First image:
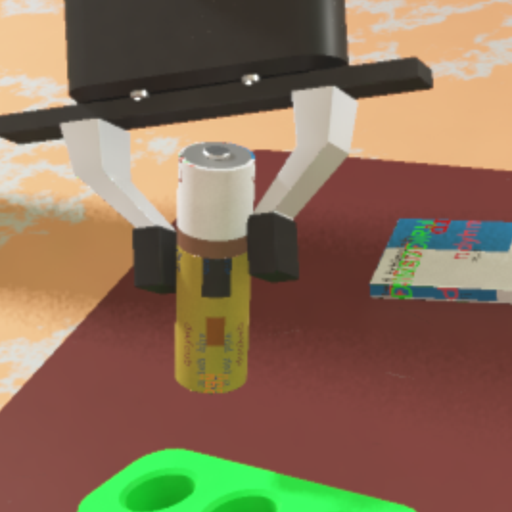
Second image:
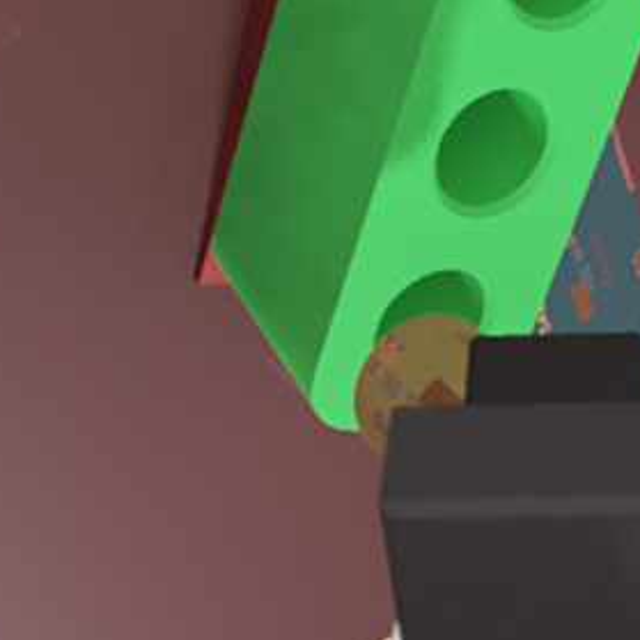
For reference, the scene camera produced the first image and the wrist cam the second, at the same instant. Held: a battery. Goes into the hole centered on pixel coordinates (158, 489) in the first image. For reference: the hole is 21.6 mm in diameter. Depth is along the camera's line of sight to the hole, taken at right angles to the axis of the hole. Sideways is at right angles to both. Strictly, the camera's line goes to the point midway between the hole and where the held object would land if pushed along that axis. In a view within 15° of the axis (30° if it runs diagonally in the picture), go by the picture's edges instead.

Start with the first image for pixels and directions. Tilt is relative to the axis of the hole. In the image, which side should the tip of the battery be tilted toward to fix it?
Right
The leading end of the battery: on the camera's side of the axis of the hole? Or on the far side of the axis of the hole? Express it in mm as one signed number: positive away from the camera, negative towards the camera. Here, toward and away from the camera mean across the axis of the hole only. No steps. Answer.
5.3
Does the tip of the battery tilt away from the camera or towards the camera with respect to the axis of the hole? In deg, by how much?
Away, 5 degrees
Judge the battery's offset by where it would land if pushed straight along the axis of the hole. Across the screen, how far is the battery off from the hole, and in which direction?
24.2 mm to the right
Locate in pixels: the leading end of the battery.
[211, 376]
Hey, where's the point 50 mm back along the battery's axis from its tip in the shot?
[215, 221]
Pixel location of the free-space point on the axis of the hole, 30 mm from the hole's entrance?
[131, 403]
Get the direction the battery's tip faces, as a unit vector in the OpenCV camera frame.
[-0.08, 0.86, 0.51]
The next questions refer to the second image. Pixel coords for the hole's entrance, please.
[435, 328]
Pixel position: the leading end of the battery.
[424, 385]
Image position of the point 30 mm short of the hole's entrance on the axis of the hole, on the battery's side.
[531, 439]
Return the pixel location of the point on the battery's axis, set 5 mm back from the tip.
[439, 400]
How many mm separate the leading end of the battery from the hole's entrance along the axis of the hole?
28.5 mm
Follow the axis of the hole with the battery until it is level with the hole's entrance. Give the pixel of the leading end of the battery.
[337, 275]
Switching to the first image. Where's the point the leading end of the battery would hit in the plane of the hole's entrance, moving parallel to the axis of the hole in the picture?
[234, 458]
